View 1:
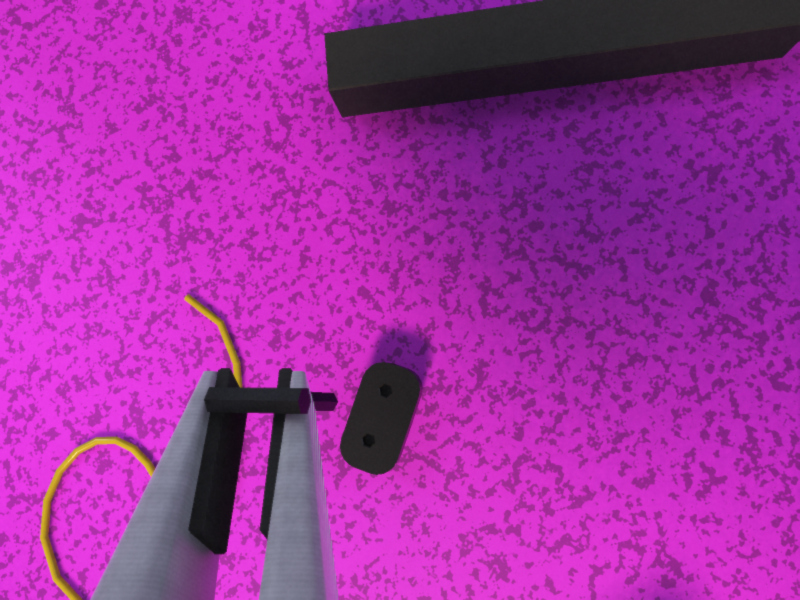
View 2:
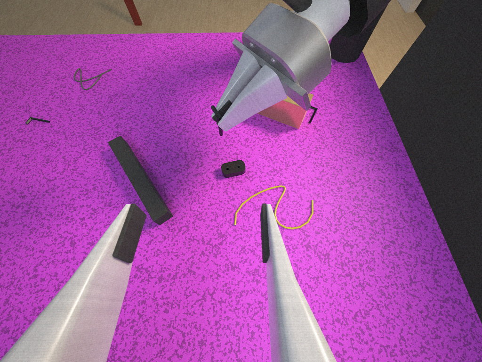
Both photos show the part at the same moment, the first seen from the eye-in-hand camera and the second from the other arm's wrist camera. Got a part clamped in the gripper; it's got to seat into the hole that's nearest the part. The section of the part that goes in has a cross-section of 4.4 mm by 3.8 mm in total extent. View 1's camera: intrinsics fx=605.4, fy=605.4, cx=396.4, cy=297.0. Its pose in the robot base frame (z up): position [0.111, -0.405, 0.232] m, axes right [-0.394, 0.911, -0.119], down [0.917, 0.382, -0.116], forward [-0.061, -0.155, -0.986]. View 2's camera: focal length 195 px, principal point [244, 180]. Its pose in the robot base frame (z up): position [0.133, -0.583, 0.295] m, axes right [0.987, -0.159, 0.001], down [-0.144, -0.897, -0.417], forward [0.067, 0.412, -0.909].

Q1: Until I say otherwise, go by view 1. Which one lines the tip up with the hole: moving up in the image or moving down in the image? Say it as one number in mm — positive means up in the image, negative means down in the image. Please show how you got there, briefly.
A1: Tip at [329, 401], hole at [385, 390]
Gap along the axis ≈ 89.2 mm
Pushed straight in, it lands at [386, 388]
Its miss has a component of 1.9 px up in the image
Scale that way ≈ 2.8 px/mm
Offset = 1.9 / 2.8 = 0.7 mm
Answer: -0.7

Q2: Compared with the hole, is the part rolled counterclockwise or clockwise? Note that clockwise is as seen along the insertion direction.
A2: Counterclockwise

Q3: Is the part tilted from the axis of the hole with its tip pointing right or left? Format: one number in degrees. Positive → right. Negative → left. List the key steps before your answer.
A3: Tip at [329, 401]
30 mm back along its center line: [256, 400]
If it were straight, that would be at [288, 411]
The difference has a component of 33.7 px left
At about 5.77 px/mm, that's 33.7 / 5.77 = 5.8 mm
Its rear end leans asin(5.8 / 30) = 11° that way, so its tip points right
Answer: 11

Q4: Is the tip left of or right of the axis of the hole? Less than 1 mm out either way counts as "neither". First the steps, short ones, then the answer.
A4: Tip at [329, 401], hole at [385, 390]
Gap along the axis ≈ 89.2 mm
Pushed straight in, it lands at [386, 388]
Its miss has a component of 0.7 px right
Scale that way ≈ 2.75 px/mm
Offset = 0.7 / 2.75 = 0.3 mm
Answer: neither
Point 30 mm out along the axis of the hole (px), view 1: [372, 393]
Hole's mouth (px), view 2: [227, 168]
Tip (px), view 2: [221, 134]
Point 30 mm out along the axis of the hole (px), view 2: [225, 159]
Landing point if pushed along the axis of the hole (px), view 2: [227, 169]

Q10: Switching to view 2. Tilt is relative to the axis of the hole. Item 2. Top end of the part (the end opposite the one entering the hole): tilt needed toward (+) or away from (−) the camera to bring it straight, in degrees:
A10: -12°
